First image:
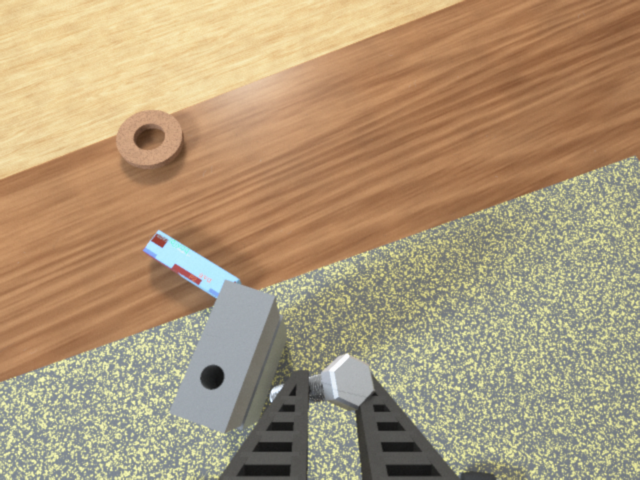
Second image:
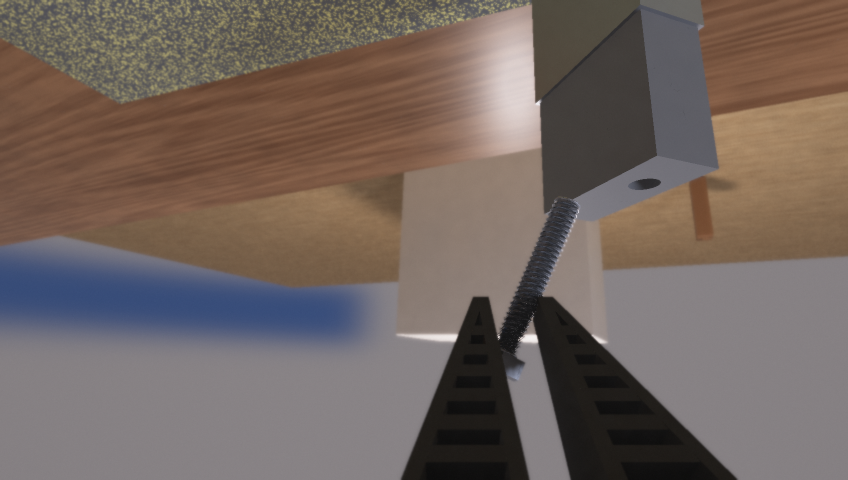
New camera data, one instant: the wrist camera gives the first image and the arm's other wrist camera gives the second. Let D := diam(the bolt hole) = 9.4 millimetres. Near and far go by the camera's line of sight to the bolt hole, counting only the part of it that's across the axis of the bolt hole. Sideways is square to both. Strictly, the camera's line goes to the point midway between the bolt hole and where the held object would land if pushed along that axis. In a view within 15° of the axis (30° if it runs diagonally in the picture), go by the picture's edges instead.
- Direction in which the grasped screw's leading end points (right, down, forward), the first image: [-0.43, 0.37, 0.82]
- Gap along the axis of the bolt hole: 0.010 m
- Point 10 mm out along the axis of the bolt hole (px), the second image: (647, 214)
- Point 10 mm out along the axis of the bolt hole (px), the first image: (207, 375)
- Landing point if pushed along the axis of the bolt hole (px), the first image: (280, 396)
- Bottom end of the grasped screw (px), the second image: (568, 202)
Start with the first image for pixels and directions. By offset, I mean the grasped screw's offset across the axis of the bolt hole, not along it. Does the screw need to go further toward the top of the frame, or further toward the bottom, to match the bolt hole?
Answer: Further toward the top
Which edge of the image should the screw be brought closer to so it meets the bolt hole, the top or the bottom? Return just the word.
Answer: top
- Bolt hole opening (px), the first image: (212, 377)
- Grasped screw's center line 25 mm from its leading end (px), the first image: (308, 390)
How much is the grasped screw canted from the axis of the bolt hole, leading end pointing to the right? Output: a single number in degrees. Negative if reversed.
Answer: -24
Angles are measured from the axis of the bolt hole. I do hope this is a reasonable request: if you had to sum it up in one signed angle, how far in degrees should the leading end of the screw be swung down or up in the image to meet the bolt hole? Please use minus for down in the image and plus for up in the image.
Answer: +4°
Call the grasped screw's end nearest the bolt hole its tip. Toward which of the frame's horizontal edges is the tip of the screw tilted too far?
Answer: Toward the bottom edge
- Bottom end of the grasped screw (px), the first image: (279, 396)
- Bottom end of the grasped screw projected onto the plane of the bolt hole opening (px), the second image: (566, 172)
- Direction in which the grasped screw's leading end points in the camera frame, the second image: [0.43, -0.88, 0.18]
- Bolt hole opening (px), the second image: (644, 184)
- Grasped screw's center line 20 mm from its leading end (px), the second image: (542, 262)
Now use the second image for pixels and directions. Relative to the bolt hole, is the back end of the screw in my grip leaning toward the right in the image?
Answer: No
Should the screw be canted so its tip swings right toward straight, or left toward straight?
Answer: Left
